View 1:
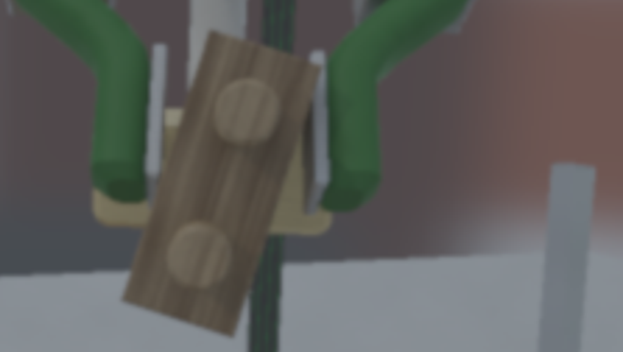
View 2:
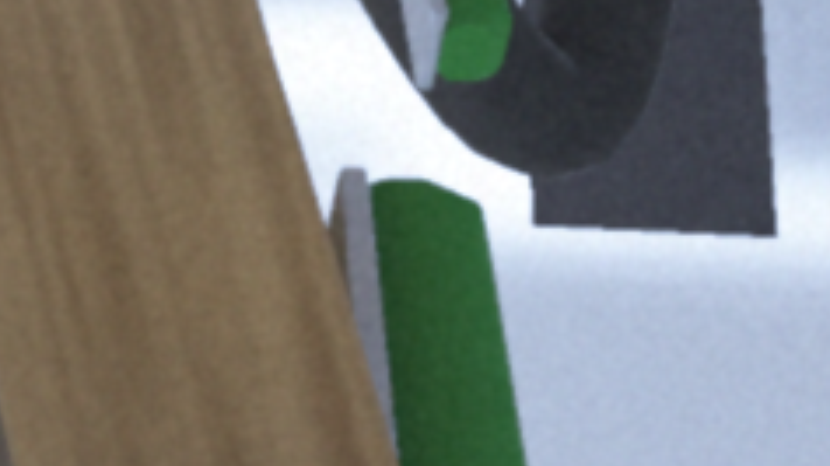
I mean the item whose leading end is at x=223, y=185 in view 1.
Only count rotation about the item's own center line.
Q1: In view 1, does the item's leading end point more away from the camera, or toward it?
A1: toward
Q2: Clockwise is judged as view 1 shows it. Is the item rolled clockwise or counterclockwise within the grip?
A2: clockwise
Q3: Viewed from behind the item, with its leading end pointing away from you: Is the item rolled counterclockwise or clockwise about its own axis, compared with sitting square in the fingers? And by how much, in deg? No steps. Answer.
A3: counterclockwise, 16°
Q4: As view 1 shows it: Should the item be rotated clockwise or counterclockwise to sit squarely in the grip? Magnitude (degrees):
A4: counterclockwise, 16°
